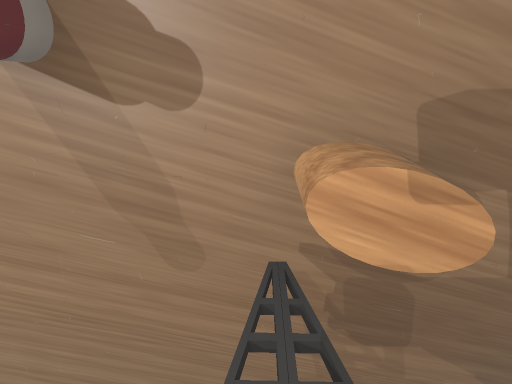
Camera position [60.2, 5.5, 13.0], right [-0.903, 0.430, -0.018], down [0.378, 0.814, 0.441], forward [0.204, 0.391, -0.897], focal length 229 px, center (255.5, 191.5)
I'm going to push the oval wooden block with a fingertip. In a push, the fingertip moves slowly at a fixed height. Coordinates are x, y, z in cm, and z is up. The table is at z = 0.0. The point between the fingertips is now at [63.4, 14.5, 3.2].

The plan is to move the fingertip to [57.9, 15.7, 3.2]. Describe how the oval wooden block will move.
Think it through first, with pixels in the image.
The push goes from [277, 266] to [379, 249].
In the image, it goes mostly right.
The center of mass is at [381, 204]. Projected to the push's height, it's at [392, 215].
The push's line passes below the center of mass.
Pushing right, below the center of mass, turns it counterclockwise.
Answer: It slides, and turns counterclockwise by about 15° (seen from above).

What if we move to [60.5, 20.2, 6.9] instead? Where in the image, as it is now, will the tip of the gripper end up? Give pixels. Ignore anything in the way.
[381, 381]

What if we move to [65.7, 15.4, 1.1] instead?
[249, 264]

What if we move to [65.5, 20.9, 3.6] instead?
[286, 344]
